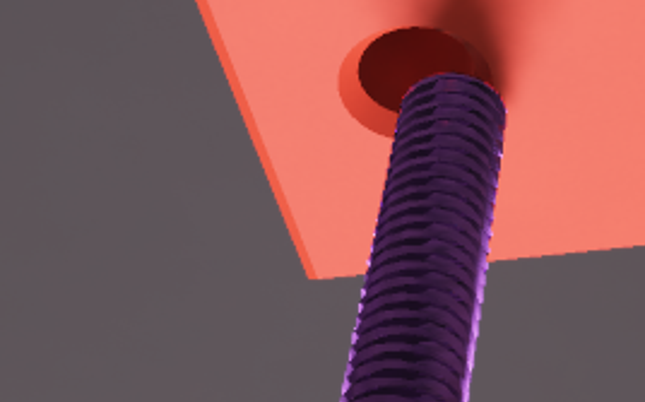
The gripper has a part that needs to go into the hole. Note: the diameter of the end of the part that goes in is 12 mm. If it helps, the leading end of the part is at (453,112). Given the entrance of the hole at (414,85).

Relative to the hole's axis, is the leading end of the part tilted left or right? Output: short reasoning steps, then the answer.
Leading end at (453,112)
30 mm back along its center line: (417,318)
If it were straight, that would be at (435,331)
The difference has a component of 19.0 px left
At about 10.25 px/mm, that's 19.0 / 10.25 = 1.9 mm
Its tail end leans asin(1.9 / 30) = 4° that way, so its leading end points right
=> Right
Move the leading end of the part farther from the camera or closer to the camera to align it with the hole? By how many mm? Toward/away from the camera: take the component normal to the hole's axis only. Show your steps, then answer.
Leading end at (453,112), hole at (414,85)
Gap along the axis ≈ 1.2 mm
Pushed straight in, it lands at (454,104)
Its miss has a component of 16.0 px farther from the camera
Scale that way ≈ 6.95 px/mm
Offset = 16.0 / 6.95 = 2.3 mm
=> 2.3 mm closer
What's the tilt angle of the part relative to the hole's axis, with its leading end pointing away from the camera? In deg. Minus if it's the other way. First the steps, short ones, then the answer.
If it were straight, the part would be seen about 44° from end-on
It's seen about 41° from end-on
Its tail end leans 44 - 41 = 3° closer to the camera, so its leading end points farther from the camera
=> 3
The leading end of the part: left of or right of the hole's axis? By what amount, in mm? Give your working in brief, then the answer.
Leading end at (453,112), hole at (414,85)
Gap along the axis ≈ 1.2 mm
Pushed straight in, it lands at (454,104)
Its miss has a component of 40.9 px right
Scale that way ≈ 9.31 px/mm
Offset = 40.9 / 9.31 = 4.4 mm
=> 4.4 mm right
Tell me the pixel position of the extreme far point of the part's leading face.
(449,152)
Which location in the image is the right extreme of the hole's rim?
(473,89)
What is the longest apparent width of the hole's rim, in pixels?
117
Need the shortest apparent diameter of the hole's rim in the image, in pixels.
88
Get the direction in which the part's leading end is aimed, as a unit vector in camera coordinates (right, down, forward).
[0.20, -0.82, 0.54]
